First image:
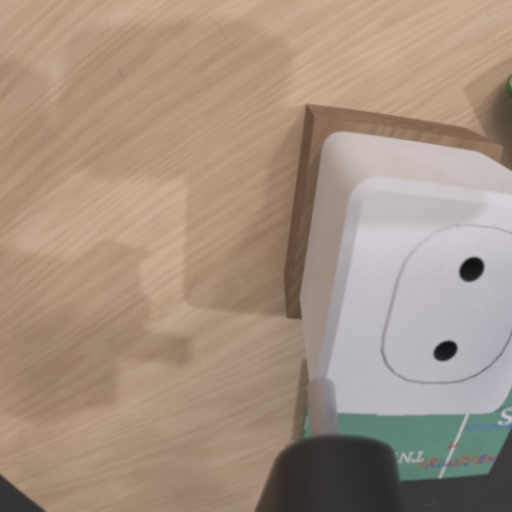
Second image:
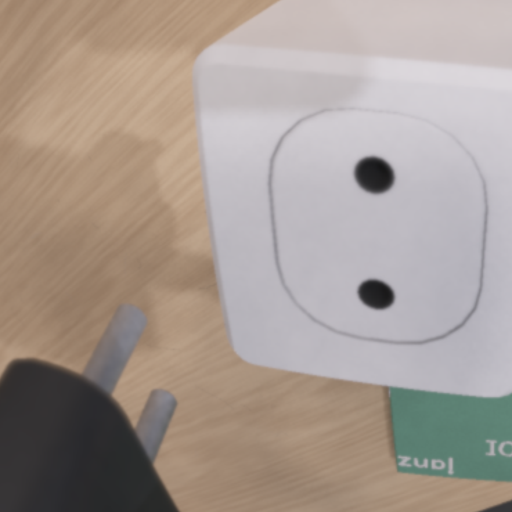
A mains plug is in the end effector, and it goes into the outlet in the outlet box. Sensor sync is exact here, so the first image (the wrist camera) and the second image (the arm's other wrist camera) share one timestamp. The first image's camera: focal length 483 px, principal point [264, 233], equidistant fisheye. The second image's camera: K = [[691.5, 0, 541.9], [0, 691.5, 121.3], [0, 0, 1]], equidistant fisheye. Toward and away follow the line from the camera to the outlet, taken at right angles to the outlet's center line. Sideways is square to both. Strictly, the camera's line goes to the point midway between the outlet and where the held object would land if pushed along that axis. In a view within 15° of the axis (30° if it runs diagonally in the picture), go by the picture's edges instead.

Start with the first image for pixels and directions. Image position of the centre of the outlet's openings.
[458, 312]
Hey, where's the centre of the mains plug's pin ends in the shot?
[307, 417]
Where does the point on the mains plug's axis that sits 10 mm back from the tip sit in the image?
[309, 465]
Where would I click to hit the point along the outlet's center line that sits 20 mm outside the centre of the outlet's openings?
[497, 374]
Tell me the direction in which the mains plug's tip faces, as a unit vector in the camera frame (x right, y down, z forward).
[0.01, -0.54, 0.84]
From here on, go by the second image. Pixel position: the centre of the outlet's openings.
[374, 238]
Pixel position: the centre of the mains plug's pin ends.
[150, 357]
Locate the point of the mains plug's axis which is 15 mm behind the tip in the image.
[109, 446]
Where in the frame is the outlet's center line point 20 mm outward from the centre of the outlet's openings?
[337, 333]
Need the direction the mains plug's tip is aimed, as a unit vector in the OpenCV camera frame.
[0.01, -0.54, 0.84]
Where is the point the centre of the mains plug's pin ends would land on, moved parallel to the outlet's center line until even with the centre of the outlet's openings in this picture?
[192, 293]
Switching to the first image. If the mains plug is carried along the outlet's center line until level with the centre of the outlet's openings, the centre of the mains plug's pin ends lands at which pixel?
[301, 364]
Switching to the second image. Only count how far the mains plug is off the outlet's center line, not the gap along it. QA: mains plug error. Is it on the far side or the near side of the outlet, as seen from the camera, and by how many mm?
Far side, 27 mm
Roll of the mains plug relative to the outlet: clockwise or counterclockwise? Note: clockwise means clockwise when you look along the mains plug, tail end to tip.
Clockwise
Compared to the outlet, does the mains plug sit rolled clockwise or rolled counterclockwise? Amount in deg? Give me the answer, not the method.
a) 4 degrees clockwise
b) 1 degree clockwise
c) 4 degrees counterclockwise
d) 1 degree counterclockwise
a
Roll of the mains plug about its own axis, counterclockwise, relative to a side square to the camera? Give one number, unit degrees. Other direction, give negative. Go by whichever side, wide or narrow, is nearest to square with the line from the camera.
28
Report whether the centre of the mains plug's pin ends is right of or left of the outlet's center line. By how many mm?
19 mm left
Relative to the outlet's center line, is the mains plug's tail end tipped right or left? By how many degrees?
6 degrees right
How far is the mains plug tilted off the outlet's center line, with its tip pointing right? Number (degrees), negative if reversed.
-6
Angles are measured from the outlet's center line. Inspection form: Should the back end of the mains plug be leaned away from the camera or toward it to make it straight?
The back end should be leaned 9° toward the camera.
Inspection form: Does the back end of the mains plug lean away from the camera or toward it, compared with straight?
The back end leans 9° away from the camera.
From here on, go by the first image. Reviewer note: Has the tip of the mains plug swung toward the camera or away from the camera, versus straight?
The tip has swung 10° toward the camera.
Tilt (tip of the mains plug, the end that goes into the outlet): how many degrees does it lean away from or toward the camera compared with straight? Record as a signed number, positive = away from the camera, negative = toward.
-10°
